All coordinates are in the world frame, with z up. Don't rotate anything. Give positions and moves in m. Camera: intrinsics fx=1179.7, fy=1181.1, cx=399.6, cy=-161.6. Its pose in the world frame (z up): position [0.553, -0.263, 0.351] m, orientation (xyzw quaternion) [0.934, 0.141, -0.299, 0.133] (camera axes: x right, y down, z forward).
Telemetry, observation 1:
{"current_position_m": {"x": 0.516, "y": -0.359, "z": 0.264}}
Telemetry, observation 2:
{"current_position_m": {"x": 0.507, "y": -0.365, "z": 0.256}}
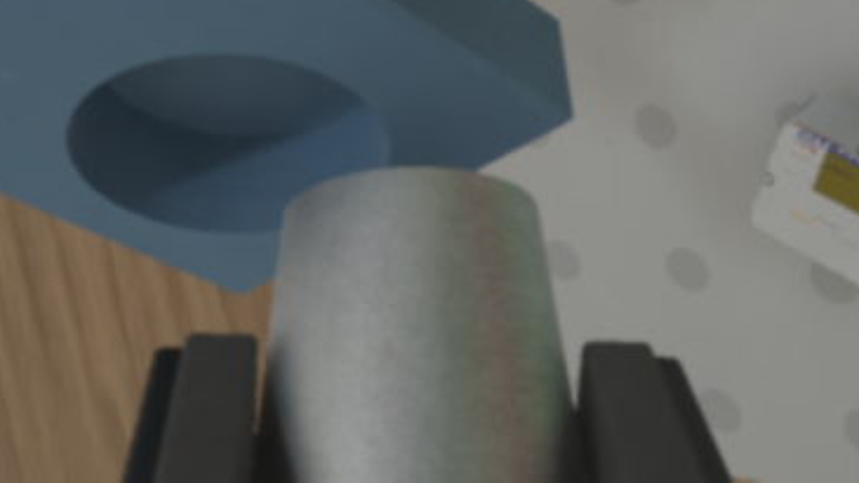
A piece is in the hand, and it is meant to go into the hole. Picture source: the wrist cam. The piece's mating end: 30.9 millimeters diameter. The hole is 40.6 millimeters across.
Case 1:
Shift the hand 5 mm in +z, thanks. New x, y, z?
{"x": 0.507, "y": -0.365, "z": 0.261}
